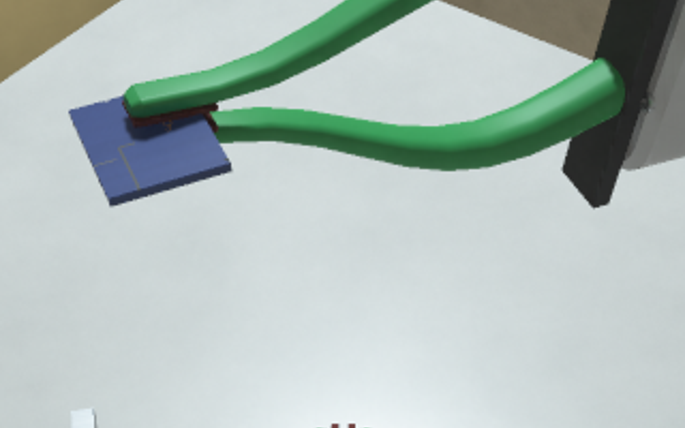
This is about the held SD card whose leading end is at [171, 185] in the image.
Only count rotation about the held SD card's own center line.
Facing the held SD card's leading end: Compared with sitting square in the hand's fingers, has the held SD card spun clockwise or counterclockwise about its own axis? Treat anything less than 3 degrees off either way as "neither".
Counterclockwise

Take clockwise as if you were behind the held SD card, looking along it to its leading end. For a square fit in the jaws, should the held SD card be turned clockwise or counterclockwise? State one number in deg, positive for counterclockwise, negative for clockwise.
7
